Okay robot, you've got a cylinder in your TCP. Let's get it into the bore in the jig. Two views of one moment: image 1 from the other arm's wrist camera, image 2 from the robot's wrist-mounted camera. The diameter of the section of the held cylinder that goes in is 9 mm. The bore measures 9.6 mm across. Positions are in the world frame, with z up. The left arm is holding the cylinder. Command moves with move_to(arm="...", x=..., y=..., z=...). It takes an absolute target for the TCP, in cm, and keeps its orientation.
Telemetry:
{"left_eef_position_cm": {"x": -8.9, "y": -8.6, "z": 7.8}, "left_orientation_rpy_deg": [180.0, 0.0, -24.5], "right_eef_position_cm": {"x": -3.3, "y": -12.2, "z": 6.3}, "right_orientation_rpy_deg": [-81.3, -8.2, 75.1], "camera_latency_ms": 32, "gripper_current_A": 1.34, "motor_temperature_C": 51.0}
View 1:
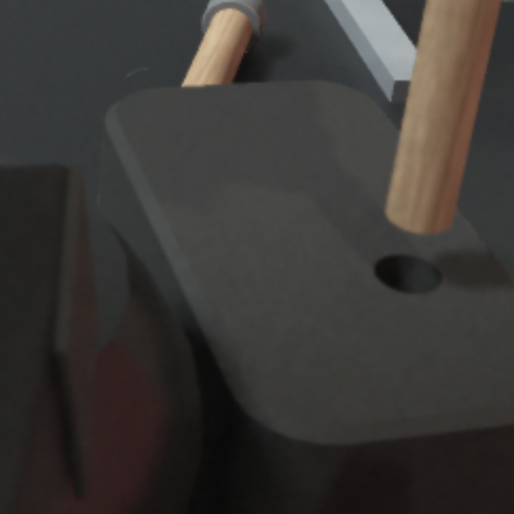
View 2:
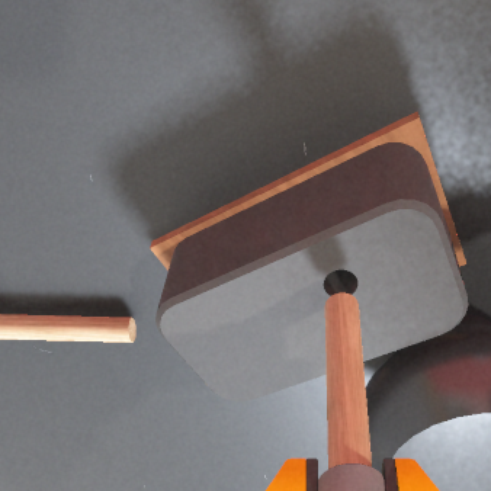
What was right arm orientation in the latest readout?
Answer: [-81.3, -8.2, 75.1]
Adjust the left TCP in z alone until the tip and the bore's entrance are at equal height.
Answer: move_to(arm="left", x=-8.9, y=-8.6, z=6.8)
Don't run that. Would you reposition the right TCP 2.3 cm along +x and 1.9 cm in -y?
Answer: move_to(arm="right", x=-1.0, y=-14.1, z=6.3)
